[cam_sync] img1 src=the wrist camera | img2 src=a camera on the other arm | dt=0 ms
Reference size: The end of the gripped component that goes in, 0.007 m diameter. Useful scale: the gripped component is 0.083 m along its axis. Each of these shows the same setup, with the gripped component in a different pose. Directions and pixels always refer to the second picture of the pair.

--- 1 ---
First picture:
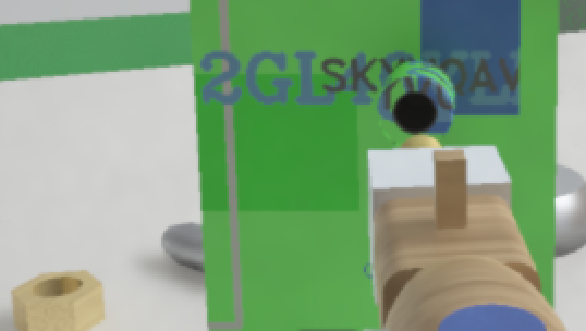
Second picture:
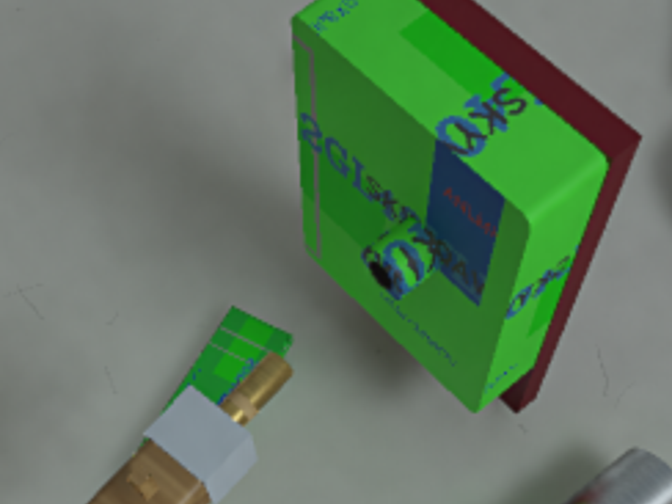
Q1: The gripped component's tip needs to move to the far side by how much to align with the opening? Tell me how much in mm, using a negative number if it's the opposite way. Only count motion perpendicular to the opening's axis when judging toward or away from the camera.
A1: +2.6
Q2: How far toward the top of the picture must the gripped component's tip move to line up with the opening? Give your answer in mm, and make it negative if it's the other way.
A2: +1.7
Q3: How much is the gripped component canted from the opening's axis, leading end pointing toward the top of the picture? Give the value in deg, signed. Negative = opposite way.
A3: +8
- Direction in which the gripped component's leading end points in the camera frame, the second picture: [0.66, -0.72, 0.19]

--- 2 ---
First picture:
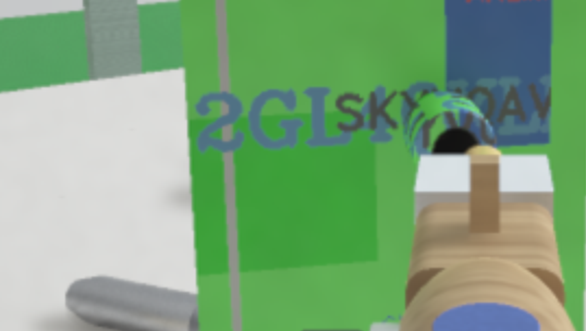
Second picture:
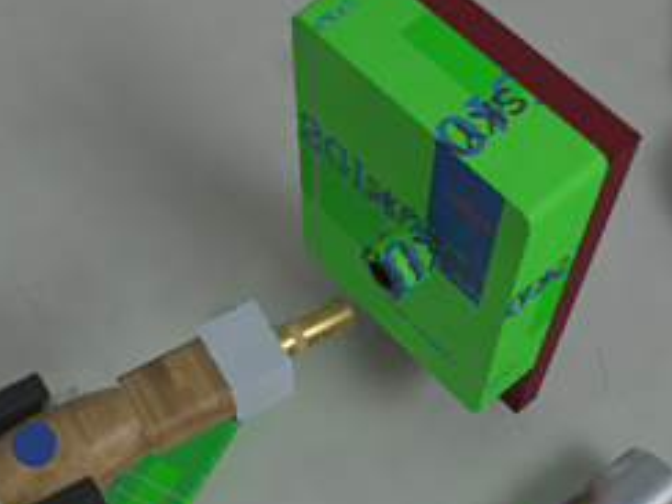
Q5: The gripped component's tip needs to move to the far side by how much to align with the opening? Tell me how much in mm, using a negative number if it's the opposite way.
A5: +1.6
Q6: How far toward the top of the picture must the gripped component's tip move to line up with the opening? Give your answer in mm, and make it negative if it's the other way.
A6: +1.4
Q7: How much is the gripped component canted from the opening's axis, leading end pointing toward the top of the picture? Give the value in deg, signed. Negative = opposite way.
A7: -11
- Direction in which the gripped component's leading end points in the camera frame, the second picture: [0.88, -0.46, 0.12]
